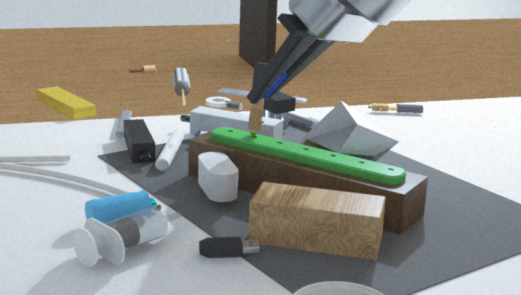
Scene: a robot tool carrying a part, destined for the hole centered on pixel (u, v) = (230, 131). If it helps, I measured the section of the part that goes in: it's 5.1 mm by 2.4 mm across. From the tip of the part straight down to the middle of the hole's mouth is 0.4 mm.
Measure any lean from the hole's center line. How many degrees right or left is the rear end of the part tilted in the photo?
5° right.

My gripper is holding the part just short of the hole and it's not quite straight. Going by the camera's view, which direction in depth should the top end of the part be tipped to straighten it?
Toward the camera

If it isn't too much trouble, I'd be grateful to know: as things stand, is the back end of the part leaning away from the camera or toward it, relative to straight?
Away

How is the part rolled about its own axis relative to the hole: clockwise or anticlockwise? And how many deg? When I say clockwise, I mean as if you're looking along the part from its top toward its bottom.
Can't tell exactly from this view: probably between 48 degrees clockwise and 30 degrees anticlockwise. A closer look or another angle would help.

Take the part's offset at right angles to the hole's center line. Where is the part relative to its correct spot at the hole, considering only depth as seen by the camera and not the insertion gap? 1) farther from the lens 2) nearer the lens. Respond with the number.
2

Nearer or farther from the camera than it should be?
nearer
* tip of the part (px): (253, 135)
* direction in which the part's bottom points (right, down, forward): [-0.12, 0.98, 0.16]
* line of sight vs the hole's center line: 72 degrees
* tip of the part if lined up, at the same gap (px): (230, 130)
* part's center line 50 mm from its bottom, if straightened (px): (255, 78)
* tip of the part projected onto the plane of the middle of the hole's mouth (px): (253, 135)
